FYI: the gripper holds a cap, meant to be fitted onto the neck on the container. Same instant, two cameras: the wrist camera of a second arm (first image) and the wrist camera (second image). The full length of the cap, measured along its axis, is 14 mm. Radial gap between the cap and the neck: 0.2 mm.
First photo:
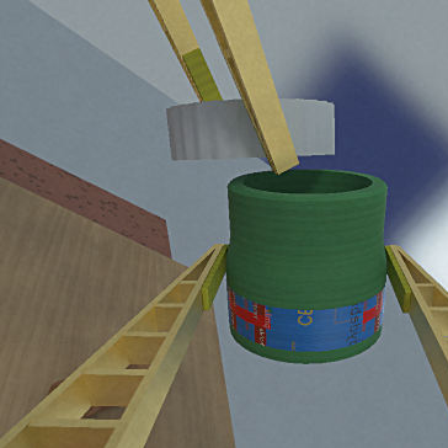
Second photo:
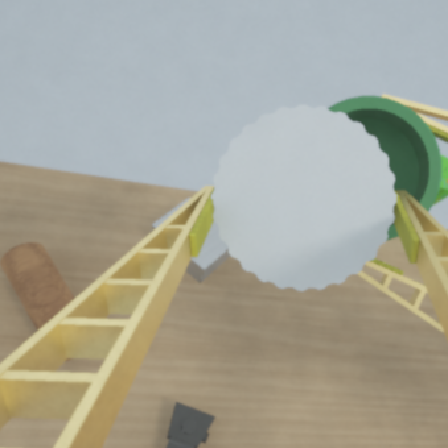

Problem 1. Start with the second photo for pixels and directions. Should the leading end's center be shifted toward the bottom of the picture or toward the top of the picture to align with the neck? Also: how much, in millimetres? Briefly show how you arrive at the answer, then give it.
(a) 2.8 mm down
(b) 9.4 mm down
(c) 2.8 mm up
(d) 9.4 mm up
Leading end at (307, 200), neck at (368, 169)
Gap along the axis ≈ 4.7 mm
Pushed straight on, it lands at (307, 200)
Its miss has a component of 31.3 px toward the bottom of the picture
Scale that way ≈ 3.33 px/mm
Offset = 31.3 / 3.33 = 9.4 mm
Answer: d
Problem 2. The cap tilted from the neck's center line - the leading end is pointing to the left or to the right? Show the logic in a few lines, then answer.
Leading end at (307, 200)
10 mm back along its center line: (303, 198)
If it were straight, that would be at (307, 199)
The difference has a component of 4.5 px to the left
At about 3.7 px/mm, that's 4.5 / 3.7 = 1.2 mm
Its rear end leans asin(1.2 / 10) = 7° that way, so its leading end points to the right
Answer: right
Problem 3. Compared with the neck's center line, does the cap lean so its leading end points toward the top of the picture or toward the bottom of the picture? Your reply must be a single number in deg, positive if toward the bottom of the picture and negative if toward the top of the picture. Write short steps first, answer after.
Leading end at (307, 200)
10 mm back along its center line: (303, 198)
If it were straight, that would be at (307, 199)
The difference has a component of 0.5 px toward the top of the picture
At about 3.7 px/mm, that's 0.5 / 3.7 = 0.1 mm
Its rear end leans asin(0.1 / 10) = 1° that way, so its leading end points toward the bottom of the picture
Answer: 1
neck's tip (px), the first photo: (307, 180)
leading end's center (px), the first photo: (254, 157)
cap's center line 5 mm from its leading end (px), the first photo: (253, 139)
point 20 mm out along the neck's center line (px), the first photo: (307, 103)
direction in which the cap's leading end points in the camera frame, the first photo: [0.04, 0.96, 0.29]
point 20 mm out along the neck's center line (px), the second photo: (379, 162)
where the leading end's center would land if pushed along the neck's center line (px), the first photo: (254, 172)
